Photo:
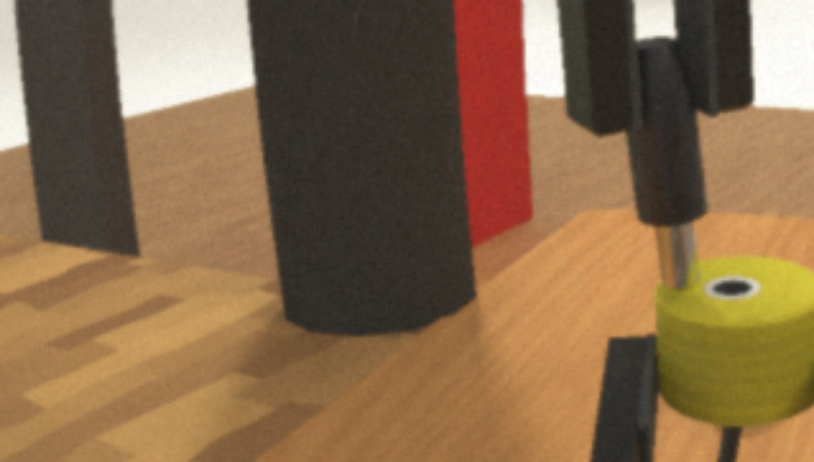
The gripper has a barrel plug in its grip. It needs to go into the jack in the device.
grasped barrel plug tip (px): [682, 285]
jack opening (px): [732, 288]
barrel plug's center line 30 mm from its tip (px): [655, 80]
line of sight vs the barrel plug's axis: 66°
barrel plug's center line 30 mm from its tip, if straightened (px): [673, 77]
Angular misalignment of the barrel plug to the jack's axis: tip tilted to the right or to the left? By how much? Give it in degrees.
right, 4°
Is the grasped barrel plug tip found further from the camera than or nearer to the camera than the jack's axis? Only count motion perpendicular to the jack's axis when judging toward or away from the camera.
nearer
